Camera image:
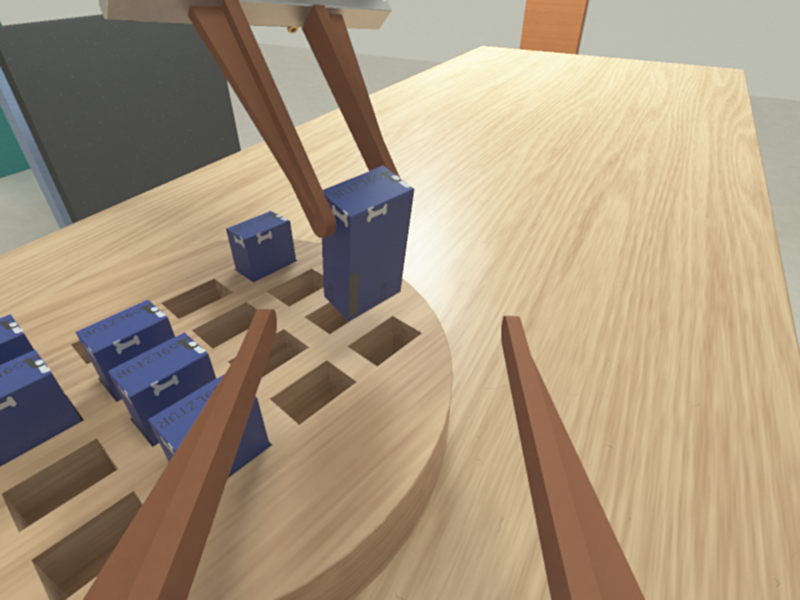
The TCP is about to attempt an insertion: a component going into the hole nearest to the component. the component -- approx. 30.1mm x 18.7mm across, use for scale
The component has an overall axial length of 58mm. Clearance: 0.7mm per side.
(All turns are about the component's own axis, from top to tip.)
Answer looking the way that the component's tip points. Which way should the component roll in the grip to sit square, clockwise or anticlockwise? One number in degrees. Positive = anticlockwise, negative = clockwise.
-1.5
